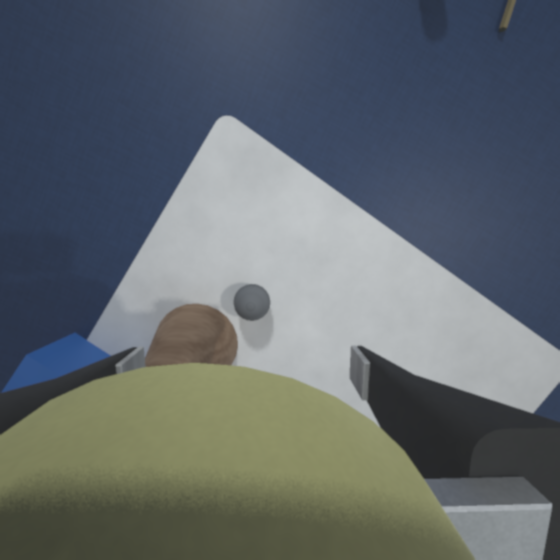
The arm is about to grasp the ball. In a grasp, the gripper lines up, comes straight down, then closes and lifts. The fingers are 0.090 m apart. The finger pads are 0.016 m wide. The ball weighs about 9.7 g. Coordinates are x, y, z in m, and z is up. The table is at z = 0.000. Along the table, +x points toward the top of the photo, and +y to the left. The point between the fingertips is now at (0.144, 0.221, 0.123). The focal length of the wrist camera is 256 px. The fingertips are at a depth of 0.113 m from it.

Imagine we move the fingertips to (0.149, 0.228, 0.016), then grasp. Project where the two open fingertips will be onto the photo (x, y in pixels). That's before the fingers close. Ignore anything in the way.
(197, 299) and (304, 299)

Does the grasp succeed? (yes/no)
yes
